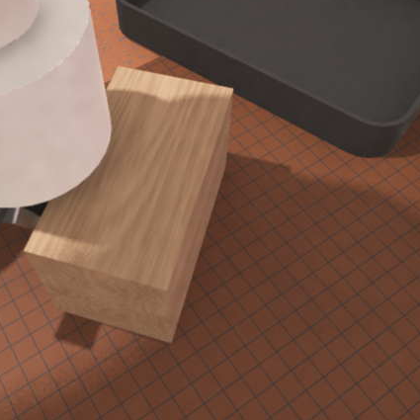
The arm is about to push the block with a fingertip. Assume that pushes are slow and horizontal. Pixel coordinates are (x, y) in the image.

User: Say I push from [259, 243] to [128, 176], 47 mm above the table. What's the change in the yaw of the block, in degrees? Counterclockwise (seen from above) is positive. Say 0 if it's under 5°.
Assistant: 0

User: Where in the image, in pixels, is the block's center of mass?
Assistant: [144, 200]

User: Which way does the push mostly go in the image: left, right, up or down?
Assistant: left
